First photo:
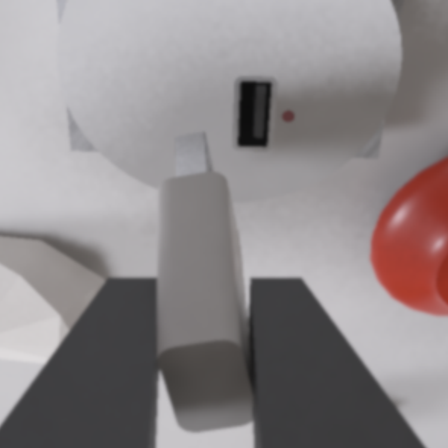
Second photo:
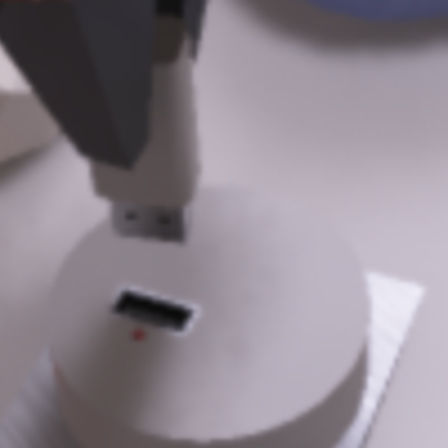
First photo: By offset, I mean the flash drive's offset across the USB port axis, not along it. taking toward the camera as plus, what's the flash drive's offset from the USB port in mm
-2.9 mm
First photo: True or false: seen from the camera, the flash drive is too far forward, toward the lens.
False
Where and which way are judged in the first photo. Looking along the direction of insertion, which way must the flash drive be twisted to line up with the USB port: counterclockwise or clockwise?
clockwise
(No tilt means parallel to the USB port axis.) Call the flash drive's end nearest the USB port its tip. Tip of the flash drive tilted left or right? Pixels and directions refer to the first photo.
Left
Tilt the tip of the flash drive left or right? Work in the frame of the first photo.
Right
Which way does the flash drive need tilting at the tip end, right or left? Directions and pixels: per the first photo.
Right
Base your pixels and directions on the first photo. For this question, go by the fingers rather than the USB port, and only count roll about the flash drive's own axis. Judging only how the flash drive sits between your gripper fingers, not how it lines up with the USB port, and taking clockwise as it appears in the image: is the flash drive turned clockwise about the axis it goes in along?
No
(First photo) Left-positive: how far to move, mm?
-8.6 mm
